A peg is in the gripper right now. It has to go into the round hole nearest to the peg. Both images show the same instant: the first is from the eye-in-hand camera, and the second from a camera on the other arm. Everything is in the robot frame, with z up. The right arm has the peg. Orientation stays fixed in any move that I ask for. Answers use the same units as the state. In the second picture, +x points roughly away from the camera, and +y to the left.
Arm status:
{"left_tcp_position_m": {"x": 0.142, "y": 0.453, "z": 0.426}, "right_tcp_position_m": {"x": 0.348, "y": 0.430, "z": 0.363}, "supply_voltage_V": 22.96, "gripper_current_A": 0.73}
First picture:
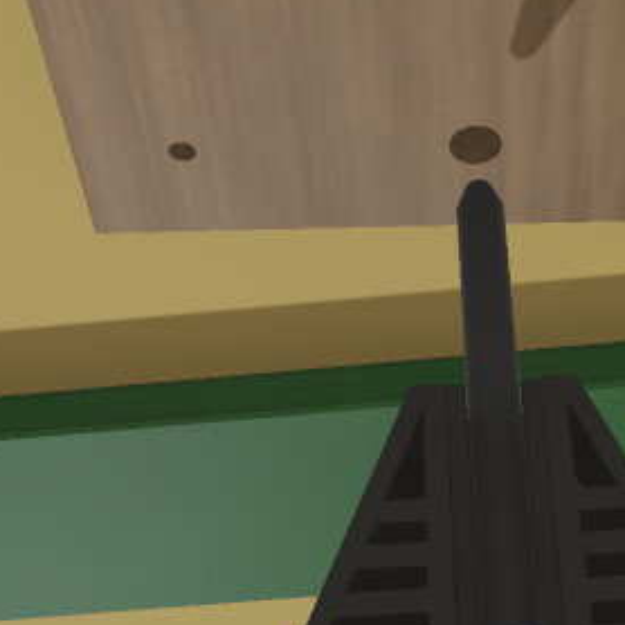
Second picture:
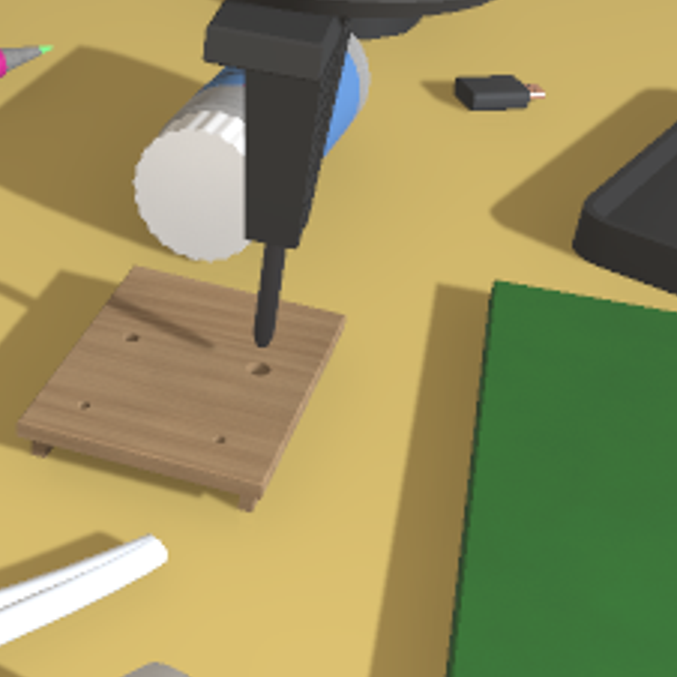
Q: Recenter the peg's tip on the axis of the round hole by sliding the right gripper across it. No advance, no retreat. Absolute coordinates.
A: {"x": 0.348, "y": 0.430, "z": 0.363}
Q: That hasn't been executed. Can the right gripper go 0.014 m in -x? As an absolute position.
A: {"x": 0.334, "y": 0.430, "z": 0.363}
